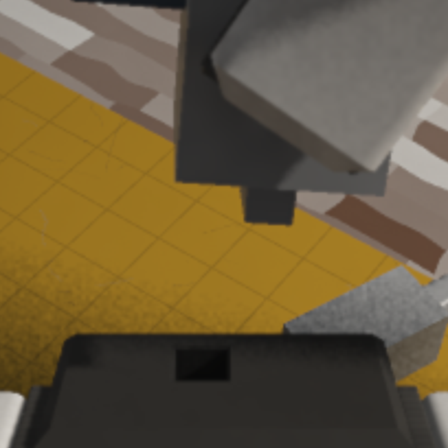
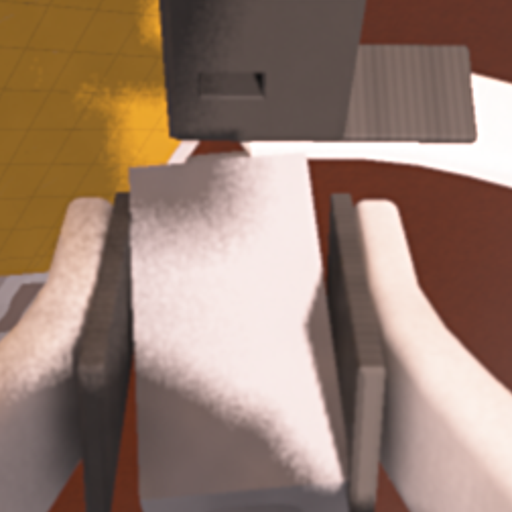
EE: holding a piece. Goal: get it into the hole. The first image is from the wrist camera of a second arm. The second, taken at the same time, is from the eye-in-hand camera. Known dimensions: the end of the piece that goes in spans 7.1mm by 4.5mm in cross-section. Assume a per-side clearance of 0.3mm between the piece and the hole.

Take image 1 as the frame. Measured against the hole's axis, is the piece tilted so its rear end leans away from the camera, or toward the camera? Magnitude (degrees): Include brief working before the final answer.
If it were straight, the piece would be seen about 72° from end-on
It's seen about 67° from end-on
Its rear end leans 72 - 67 = 5° toward the camera, so its tip points away from the camera
So: Toward, 5°

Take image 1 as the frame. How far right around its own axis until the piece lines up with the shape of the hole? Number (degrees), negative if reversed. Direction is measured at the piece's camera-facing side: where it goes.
-3

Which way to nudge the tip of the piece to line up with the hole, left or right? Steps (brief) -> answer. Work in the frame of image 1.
Tip at (265, 210), hole at (200, 362)
Gap along the axis ≈ 15.2 mm
Pushed straight in, it lands at (263, 356)
Its miss has a component of 62.8 px right
Scale that way ≈ 10.17 px/mm
Offset = 62.8 / 10.17 = 6.2 mm
So: Left

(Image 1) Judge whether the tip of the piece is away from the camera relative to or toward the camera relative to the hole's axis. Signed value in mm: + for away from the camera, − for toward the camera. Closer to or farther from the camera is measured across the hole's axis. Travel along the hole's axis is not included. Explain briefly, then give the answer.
Image 1: tip at (265, 210), hole at (200, 362)
Image 2: tip at (218, 165), hole at (231, 85)
Let g be the gap along the axis, d the offset away from image 1's camera, and s the offset to the right in image 1
s ≈ 6.2 mm
In image 1 it looks 14.4 mm out along the axis: 0.91 g + 0.42 d - 0.01 s = 14.4
In image 2 it looks -1.5 mm across the axis (right is positive): -1.0 d = -1.5
Solving: g = 15.2 mm, d = 1.5 mm
So: 1.5

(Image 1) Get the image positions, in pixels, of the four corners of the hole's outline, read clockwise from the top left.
(175, 346), (227, 346), (227, 379), (172, 379)

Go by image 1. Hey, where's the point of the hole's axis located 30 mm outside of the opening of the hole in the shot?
(198, 56)

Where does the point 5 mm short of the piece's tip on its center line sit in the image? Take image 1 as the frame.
(271, 160)

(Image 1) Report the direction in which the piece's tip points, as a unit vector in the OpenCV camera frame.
[-0.09, 0.88, 0.46]

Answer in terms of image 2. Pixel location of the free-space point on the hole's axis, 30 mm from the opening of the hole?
(229, 307)

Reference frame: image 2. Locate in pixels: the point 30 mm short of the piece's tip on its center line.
(239, 410)

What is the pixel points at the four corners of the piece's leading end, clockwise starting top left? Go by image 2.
(185, 156), (248, 150), (249, 173), (188, 179)

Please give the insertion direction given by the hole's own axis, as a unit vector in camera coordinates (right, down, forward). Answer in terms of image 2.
[0.01, -0.86, 0.51]

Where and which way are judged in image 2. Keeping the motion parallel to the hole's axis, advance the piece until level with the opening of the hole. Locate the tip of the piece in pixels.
(220, 56)
